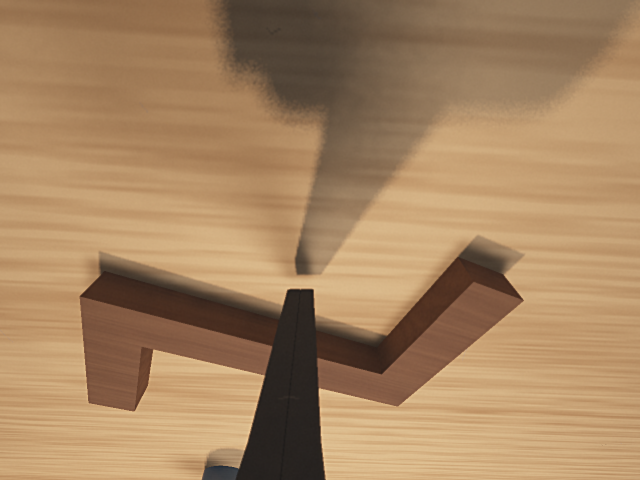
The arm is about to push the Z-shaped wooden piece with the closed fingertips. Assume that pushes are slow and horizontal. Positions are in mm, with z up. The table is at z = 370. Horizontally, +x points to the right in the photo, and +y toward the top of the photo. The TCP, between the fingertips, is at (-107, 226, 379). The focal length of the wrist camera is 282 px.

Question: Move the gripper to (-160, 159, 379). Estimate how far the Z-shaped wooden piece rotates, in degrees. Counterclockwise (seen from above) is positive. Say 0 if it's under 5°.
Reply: 18

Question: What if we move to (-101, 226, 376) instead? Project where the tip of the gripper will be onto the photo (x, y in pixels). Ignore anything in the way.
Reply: (315, 289)
